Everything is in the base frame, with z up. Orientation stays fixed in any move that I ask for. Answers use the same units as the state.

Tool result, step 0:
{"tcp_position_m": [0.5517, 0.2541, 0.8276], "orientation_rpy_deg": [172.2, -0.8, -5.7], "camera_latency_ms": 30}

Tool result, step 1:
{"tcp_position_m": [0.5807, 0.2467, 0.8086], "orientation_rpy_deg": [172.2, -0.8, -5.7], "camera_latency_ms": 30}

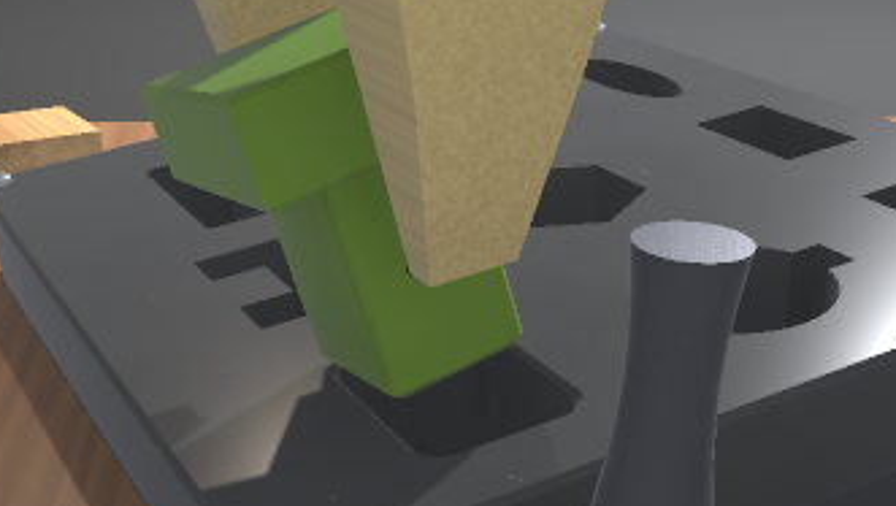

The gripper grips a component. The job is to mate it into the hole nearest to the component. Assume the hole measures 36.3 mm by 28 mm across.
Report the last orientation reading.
[172.2, -0.8, -5.7]

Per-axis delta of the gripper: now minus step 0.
[0.0290, -0.0074, -0.0190]

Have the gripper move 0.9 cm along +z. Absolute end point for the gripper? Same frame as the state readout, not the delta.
[0.5807, 0.2467, 0.8176]
